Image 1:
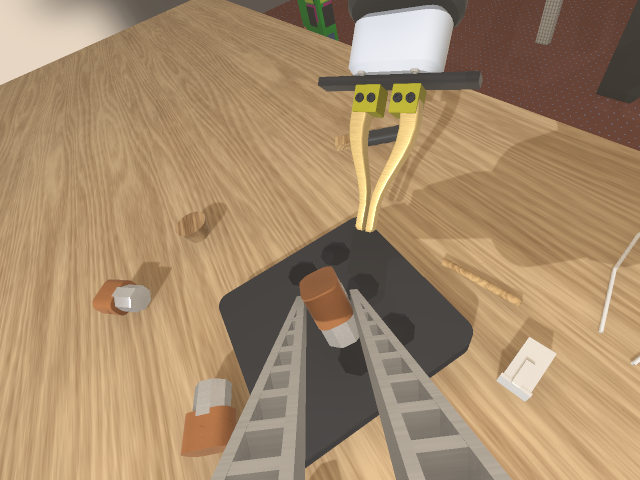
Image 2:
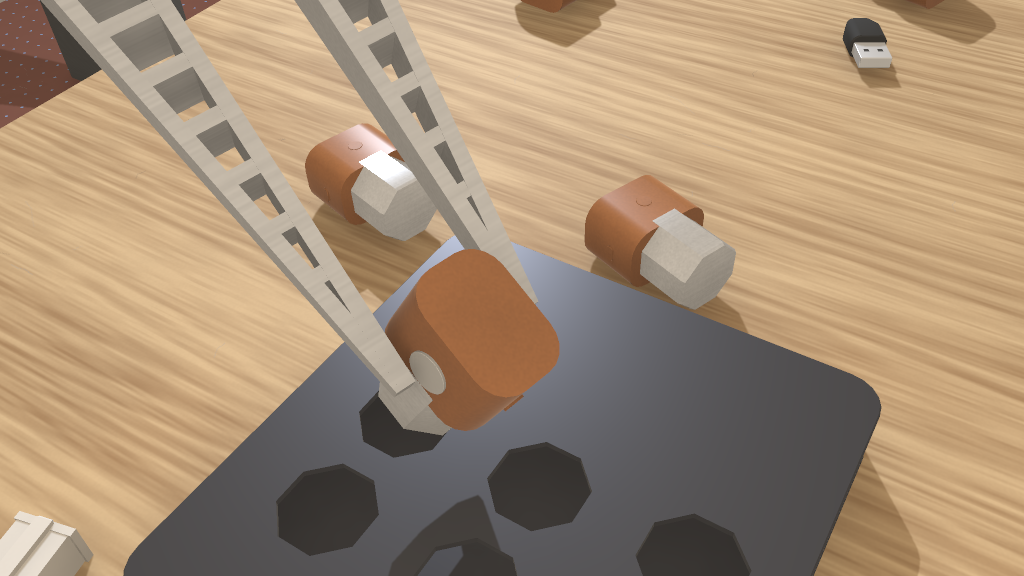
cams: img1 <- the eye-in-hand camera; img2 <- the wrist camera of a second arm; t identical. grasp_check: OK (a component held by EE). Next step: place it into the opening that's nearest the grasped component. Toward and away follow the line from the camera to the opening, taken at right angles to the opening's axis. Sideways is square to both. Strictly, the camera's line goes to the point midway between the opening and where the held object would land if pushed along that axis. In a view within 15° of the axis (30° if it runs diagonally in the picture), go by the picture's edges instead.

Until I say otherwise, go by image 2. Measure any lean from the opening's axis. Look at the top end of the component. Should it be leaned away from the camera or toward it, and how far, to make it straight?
Away from the camera, 23 degrees
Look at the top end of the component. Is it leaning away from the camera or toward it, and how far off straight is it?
Toward the camera, 23 degrees
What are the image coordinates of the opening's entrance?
[406, 417]
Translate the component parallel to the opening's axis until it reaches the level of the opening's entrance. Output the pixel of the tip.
[432, 433]
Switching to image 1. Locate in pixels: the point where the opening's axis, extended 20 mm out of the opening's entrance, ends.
[351, 343]
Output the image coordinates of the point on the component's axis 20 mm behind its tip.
[331, 307]
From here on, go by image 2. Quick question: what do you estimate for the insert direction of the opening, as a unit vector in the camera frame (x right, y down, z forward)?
[0.03, 0.72, 0.69]
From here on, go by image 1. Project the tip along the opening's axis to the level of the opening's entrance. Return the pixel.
[350, 344]
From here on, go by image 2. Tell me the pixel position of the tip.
[425, 387]
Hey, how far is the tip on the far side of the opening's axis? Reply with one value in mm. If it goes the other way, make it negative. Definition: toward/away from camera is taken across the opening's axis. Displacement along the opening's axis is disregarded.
-6.0
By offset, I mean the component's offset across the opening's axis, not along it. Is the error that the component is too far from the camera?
No
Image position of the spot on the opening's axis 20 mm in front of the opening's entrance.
[396, 361]
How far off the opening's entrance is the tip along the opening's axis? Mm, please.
16.4 mm
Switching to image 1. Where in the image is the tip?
[345, 334]
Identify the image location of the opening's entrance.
[356, 355]
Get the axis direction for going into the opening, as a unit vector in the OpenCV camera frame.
[0.24, 0.61, 0.76]
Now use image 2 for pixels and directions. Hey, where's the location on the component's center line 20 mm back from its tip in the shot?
[456, 354]
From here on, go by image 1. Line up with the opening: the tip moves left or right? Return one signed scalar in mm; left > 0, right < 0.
-0.6
